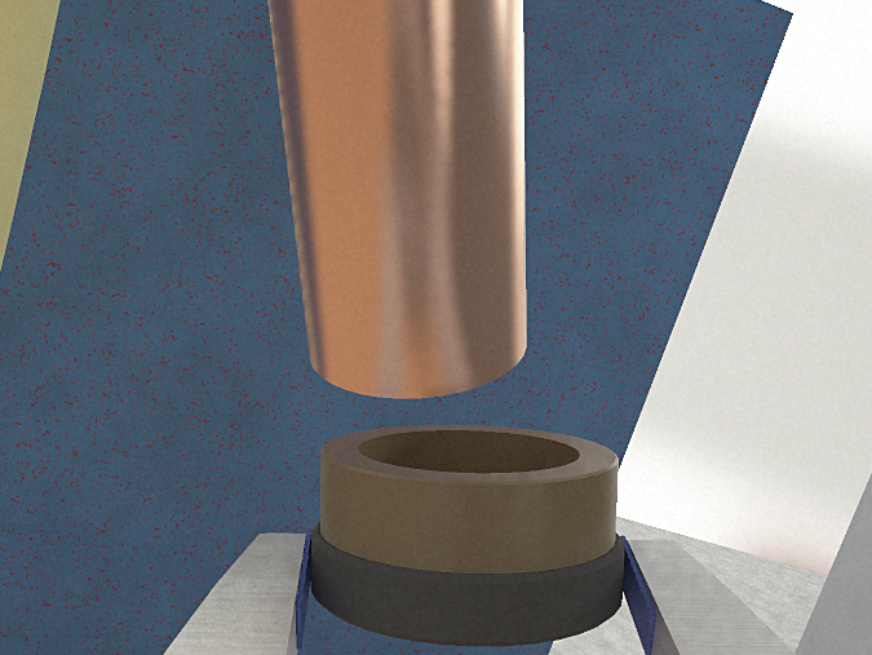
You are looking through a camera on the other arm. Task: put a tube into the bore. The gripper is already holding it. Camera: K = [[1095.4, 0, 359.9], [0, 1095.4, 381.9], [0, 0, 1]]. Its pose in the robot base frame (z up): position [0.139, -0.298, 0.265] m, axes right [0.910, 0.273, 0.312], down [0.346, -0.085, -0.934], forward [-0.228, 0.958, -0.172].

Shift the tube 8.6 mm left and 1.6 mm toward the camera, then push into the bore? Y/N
No. That move goes the wrong way. Swing the tube's tail end 3.7° right and 21.3° away from the camera, pivoting on its tip. Move the tube 8.6 mm right and 1.6 mm toward the camera. Then slide it straight in.
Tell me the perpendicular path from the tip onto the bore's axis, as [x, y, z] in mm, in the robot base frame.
[8.3, 0.2, 2.7]
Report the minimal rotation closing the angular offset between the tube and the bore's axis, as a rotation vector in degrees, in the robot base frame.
[-21, -1, -7]
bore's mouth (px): (467, 449)
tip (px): (417, 345)
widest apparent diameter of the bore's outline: 221 px
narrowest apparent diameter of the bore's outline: 42 px
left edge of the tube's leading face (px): (310, 349)
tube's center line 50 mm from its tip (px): (397, 29)
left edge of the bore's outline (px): (358, 446)
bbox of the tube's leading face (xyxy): [309, 299, 526, 398]
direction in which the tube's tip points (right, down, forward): [0.08, 0.88, 0.48]
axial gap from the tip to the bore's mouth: 16.8 mm
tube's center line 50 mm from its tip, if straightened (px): (422, 27)
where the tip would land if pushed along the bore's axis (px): (415, 446)
